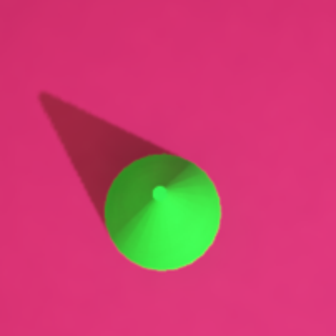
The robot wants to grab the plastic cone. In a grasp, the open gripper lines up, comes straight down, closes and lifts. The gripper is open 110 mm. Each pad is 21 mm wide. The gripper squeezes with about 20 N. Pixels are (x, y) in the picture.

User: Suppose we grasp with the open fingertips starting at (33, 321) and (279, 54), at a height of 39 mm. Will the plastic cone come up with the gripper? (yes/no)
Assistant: yes
